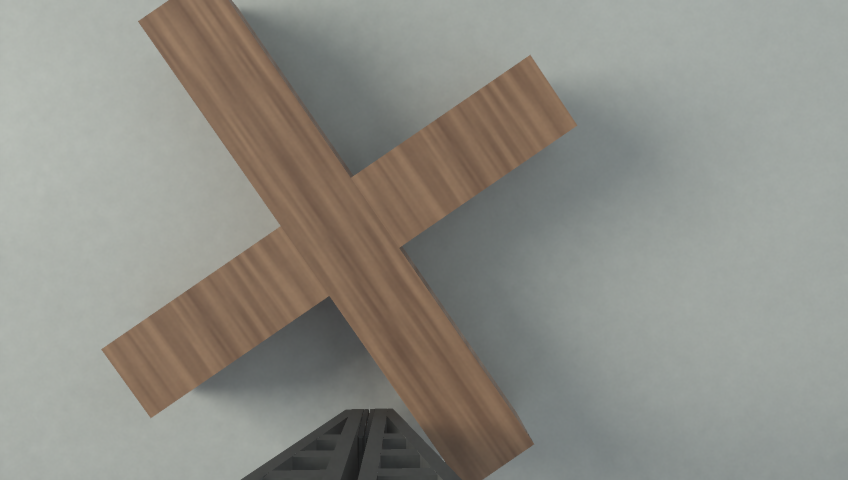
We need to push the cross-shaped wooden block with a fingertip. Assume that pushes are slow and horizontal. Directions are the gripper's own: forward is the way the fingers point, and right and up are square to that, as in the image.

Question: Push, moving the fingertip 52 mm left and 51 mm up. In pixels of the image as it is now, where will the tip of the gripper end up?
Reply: (150, 228)

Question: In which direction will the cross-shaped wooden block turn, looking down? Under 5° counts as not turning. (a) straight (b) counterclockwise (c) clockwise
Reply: c
